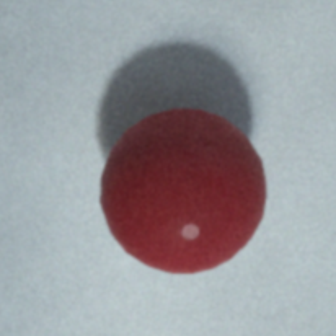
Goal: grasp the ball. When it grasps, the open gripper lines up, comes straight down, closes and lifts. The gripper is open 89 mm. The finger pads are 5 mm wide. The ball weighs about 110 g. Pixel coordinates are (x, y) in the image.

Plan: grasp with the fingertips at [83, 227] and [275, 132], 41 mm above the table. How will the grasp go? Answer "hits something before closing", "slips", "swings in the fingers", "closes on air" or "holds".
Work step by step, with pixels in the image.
Way in: clear.
The fingers overlap it by 29 mm from their tips.
Width at the pads: 67 mm
Once gripped, the pads press on it about 15° from head-on.
Weight: about 110 g
Center of mass: [181, 191], 8 mm horizontally from the middle of where it's gripped
The pads can hold that.
Answer: holds
